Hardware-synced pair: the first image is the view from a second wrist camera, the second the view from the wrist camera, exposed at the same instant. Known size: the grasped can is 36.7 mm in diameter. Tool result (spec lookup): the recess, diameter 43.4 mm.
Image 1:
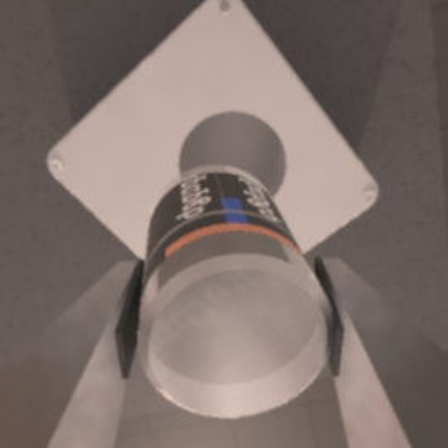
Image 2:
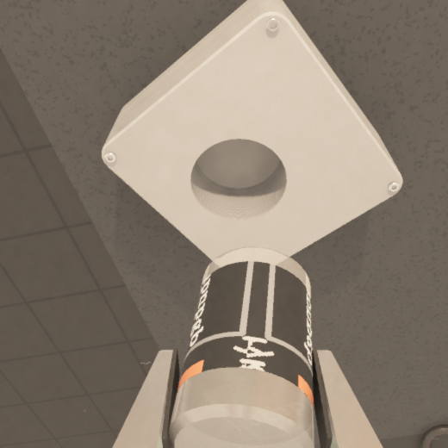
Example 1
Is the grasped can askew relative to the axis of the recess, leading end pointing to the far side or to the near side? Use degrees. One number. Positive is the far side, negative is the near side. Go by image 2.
-1
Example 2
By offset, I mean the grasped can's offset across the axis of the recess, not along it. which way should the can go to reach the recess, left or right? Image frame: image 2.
left
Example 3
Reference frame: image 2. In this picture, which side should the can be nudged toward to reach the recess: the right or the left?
It should be nudged toward the left.
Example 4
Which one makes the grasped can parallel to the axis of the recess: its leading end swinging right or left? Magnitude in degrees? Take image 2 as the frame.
6° left
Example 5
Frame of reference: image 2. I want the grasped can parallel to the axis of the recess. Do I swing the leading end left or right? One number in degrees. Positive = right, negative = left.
-6
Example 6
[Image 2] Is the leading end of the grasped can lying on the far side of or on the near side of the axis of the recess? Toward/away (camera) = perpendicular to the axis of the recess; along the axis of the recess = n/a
Far side
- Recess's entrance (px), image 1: (232, 166)
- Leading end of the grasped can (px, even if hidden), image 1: (213, 225)
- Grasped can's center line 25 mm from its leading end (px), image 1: (221, 265)
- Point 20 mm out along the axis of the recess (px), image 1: (232, 183)
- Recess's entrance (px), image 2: (238, 182)
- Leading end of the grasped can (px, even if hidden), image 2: (256, 283)
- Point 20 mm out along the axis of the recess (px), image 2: (239, 207)
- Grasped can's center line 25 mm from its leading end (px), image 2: (250, 342)
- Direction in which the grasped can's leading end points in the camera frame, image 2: [0.11, -0.58, 0.81]
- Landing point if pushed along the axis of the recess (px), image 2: (251, 186)
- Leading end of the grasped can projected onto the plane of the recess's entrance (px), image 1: (218, 160)
